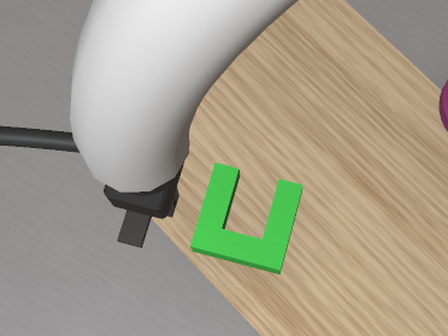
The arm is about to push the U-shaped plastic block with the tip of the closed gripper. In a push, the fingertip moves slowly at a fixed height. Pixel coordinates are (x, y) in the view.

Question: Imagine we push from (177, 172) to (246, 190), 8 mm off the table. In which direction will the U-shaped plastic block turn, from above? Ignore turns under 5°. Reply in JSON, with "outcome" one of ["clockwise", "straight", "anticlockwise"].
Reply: {"outcome": "clockwise"}

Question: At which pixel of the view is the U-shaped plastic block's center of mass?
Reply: (245, 224)

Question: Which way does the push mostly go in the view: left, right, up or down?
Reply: right
